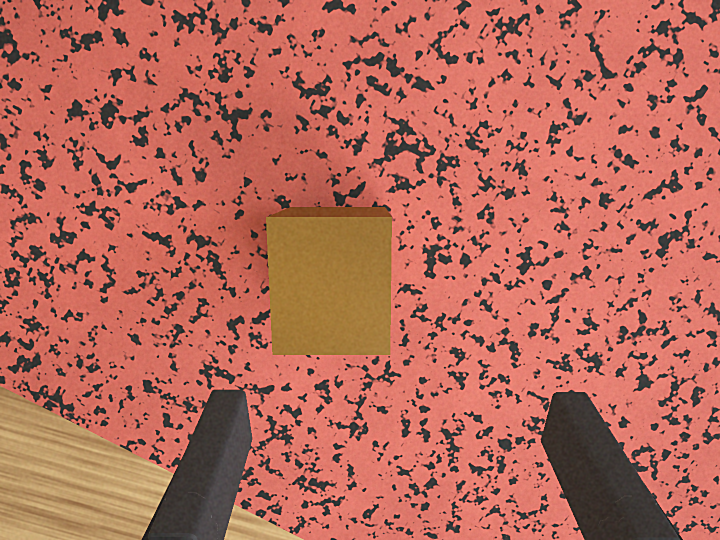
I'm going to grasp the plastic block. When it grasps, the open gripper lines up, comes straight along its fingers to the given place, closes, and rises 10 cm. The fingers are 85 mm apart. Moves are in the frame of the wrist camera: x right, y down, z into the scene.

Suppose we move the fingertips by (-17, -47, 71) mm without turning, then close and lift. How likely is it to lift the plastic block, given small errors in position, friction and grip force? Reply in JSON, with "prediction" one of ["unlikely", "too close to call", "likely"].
{"prediction": "likely"}

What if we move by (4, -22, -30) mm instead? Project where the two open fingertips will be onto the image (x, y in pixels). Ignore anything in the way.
(235, 359) and (621, 362)

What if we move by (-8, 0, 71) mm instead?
(270, 363) and (461, 364)

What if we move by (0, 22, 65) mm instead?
(286, 417) and (482, 418)
